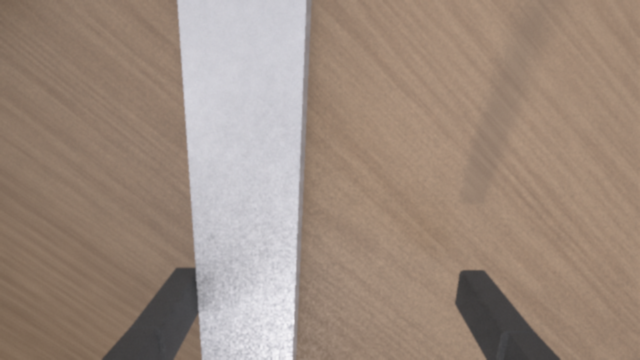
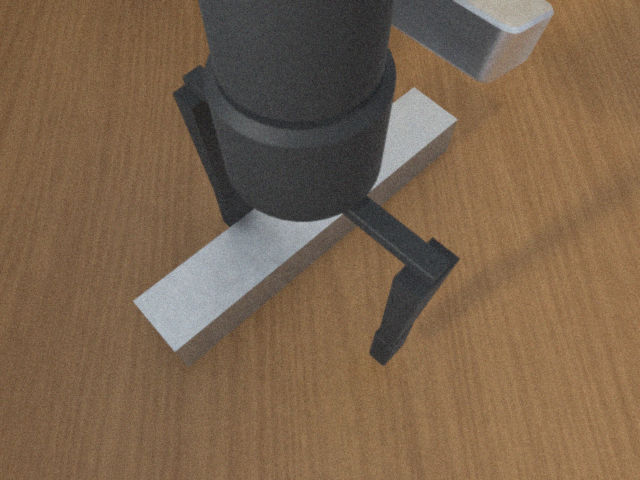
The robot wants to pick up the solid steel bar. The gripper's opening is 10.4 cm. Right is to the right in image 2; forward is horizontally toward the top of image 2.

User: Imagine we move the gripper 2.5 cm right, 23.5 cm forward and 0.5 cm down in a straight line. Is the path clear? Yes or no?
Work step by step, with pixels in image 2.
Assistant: Path of the gripper's tip: [308, 278] to [343, 0]
Height above the table: 2.3 cm to 1.8 cm
After 10.0 cm, a finger hits the solid steel bar at [397, 168].
Answer: No
